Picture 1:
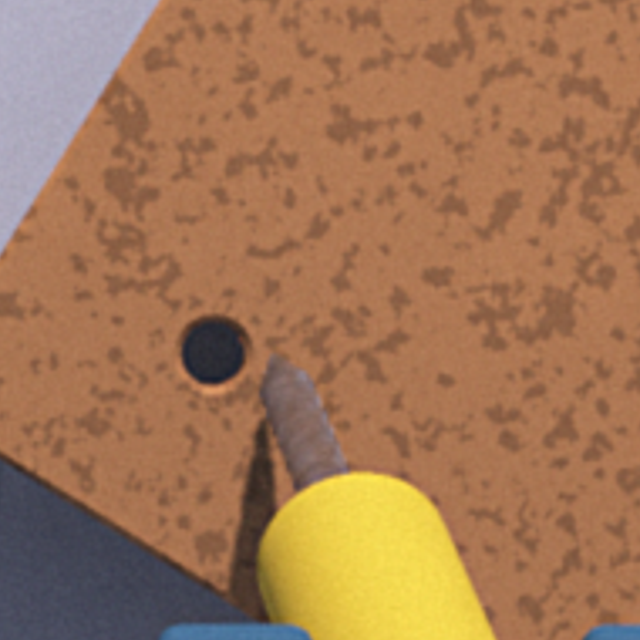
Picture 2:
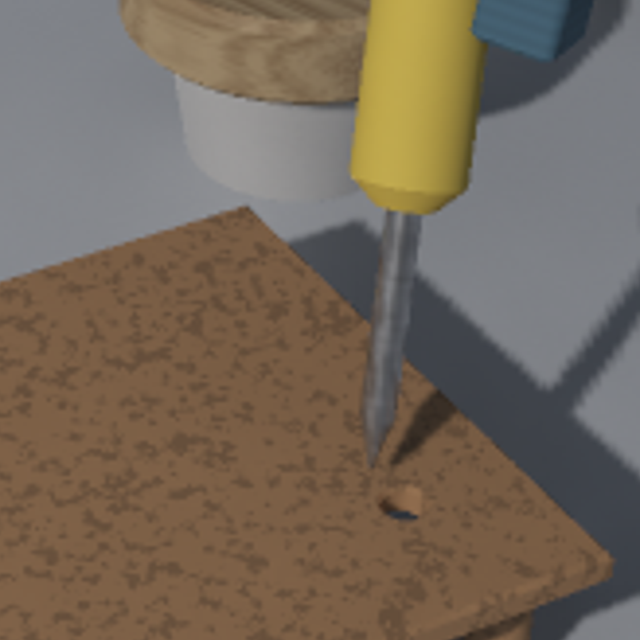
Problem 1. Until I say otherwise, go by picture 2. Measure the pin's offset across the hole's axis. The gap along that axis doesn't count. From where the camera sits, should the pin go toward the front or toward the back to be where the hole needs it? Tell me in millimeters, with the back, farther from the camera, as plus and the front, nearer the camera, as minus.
-1 mm
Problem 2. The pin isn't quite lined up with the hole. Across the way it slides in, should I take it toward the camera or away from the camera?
toward
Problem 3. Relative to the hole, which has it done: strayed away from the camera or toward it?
away
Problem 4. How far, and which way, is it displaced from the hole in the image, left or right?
3 mm left
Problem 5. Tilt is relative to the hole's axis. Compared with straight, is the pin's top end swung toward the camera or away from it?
The top end is swung away from the camera.
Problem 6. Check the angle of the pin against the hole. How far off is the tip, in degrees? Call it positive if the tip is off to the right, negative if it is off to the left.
-3°
